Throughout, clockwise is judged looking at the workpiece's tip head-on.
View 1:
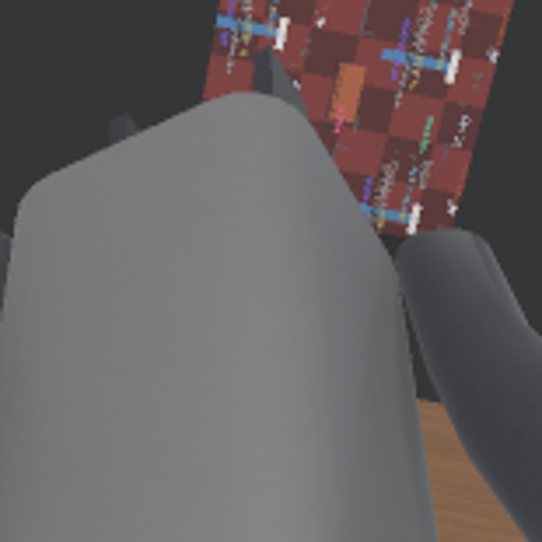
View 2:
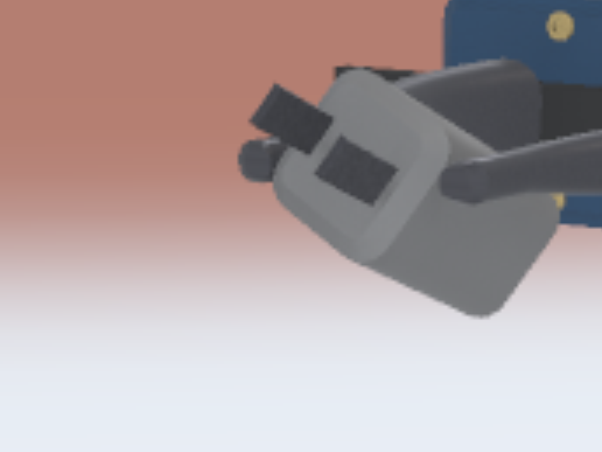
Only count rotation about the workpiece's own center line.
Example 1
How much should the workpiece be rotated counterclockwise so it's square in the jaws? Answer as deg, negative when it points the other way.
28.5
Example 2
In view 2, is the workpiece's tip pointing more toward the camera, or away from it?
toward
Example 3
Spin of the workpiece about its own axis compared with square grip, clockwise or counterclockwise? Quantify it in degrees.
clockwise, 28.5 degrees
